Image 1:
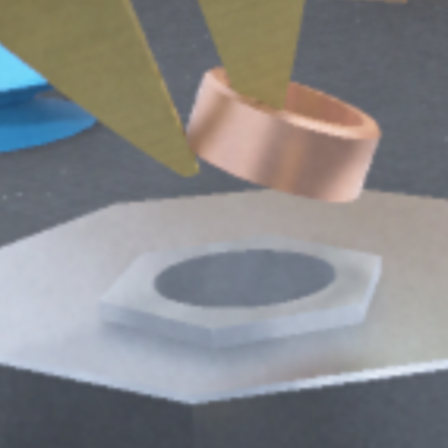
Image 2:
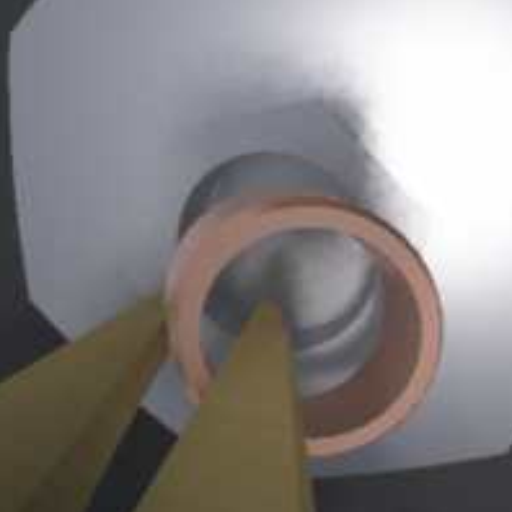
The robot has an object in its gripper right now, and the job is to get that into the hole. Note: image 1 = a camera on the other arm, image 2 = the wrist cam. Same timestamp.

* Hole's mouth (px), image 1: (245, 277)
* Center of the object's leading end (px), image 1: (272, 164)
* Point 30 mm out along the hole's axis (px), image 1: (238, 137)
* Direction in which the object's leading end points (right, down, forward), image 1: [-0.34, 0.92, 0.19]
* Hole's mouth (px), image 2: (274, 253)
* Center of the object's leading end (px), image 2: (290, 307)
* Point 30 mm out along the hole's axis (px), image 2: (239, 287)
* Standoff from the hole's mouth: 25 mm
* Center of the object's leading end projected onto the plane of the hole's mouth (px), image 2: (308, 275)
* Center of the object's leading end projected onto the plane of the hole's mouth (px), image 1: (277, 280)

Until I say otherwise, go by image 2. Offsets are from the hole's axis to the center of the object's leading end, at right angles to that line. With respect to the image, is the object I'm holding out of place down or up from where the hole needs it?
down

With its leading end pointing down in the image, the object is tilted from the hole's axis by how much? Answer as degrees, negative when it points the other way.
-1

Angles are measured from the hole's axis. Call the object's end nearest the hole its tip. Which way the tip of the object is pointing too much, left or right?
It points too much to the left.

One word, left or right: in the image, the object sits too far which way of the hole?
right

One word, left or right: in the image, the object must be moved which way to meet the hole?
left

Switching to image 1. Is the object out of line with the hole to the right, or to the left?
right

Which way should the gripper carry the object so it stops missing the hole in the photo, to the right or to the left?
It should carry it to the left.
